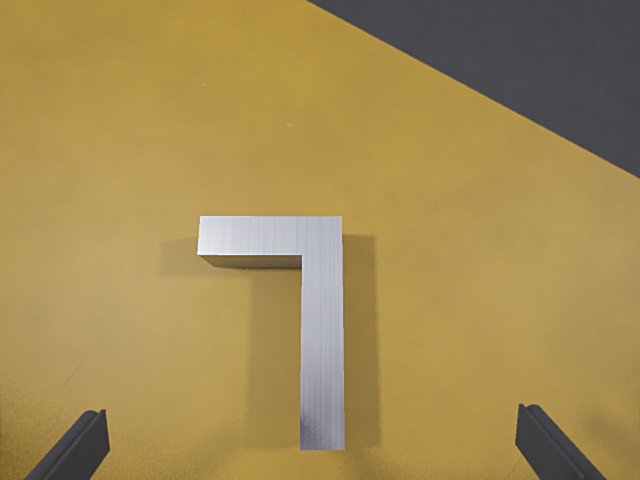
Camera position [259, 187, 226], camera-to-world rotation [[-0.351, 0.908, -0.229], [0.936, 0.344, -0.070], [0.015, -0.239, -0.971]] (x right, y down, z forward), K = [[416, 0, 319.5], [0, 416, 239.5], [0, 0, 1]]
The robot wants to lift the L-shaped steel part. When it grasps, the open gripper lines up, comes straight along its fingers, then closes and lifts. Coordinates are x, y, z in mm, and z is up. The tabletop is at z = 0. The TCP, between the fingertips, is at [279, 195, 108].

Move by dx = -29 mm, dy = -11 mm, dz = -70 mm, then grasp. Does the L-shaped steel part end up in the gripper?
No

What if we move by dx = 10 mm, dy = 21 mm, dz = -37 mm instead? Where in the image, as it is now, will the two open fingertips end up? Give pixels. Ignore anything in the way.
[203, 459] and [517, 454]

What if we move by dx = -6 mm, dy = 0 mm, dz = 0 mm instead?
[119, 405] and [521, 400]

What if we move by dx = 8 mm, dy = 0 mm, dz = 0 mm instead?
[94, 459] and [509, 452]

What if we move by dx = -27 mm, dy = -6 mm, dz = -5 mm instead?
[142, 323] and [511, 319]

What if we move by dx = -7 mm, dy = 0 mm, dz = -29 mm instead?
[159, 391] and [480, 387]

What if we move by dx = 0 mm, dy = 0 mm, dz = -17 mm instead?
[135, 418] and [490, 413]
